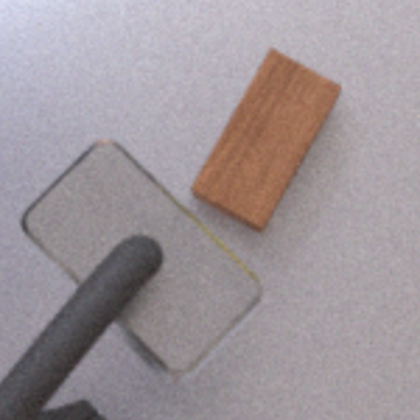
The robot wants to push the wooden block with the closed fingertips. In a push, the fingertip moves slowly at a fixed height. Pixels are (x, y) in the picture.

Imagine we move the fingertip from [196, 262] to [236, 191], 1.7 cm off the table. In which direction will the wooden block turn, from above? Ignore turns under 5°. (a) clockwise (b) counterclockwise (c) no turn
c
